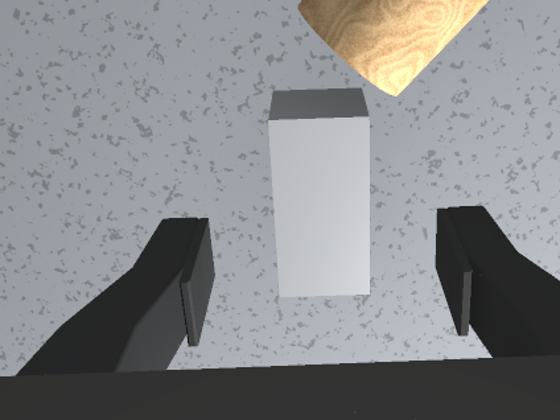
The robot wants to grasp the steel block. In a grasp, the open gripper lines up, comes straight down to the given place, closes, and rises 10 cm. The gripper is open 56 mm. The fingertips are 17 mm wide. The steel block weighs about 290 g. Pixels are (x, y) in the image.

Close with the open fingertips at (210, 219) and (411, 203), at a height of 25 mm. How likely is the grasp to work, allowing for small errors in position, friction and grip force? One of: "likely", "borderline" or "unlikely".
borderline
